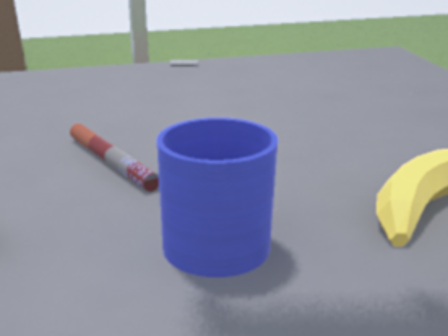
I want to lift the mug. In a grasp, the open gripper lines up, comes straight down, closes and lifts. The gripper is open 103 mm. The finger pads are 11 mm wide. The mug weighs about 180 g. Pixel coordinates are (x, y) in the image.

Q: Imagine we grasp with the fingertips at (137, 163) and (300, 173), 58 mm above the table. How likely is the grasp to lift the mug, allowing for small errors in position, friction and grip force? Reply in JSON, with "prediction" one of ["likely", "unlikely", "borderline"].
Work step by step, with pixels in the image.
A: Way in: clear.
The fingers overlap it by 19 mm from their tips.
Width at the pads: 73 mm
Once gripped, the pads press on it head-on.
Weight: about 180 g
Center of mass: (219, 200), 7 mm horizontally from the middle of where it's gripped
The pads can hold that.
Answer: {"prediction": "likely"}
